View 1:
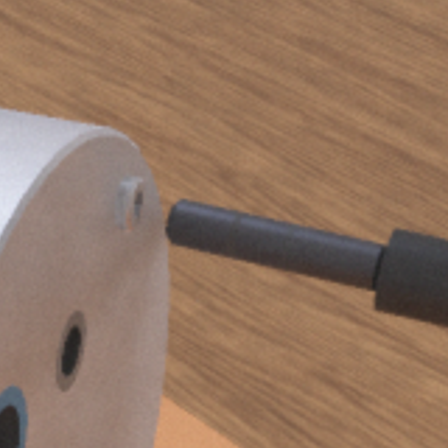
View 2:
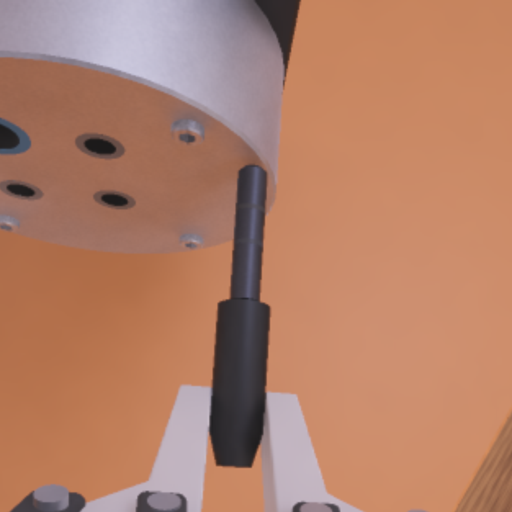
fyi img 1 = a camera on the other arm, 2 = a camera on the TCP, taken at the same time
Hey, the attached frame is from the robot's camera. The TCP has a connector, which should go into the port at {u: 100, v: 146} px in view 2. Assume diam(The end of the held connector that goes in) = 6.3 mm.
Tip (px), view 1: (171, 220)
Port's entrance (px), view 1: (71, 351)
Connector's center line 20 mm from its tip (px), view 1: (312, 252)
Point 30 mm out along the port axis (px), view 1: (303, 401)
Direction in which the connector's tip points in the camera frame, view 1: [-0.94, -0.27, 0.23]
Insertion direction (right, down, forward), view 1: [-0.93, -0.24, 0.26]
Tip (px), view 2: (253, 169)
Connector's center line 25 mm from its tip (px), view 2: (245, 282)
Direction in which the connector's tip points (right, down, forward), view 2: [0.06, -0.99, 0.14]
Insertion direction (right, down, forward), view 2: [0.06, -0.98, 0.18]
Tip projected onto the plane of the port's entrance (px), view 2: (253, 161)
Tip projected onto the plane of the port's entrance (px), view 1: (157, 217)
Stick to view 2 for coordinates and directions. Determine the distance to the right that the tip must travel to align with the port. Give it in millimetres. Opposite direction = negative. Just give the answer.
-32.2
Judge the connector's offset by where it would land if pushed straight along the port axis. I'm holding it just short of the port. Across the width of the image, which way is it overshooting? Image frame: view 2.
To the right.
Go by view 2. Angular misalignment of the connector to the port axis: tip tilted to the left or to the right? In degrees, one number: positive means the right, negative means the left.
-1
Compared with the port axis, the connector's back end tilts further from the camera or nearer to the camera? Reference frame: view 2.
Further
